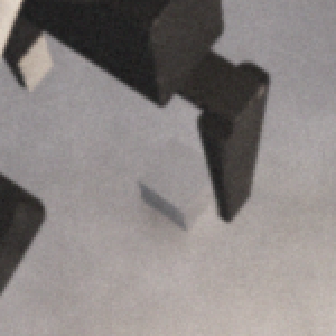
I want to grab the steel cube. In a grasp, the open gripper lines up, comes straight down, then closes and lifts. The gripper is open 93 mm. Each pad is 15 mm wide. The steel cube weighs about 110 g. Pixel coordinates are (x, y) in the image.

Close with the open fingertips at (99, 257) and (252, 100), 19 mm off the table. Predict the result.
It's held firmly, and lifts cleanly.
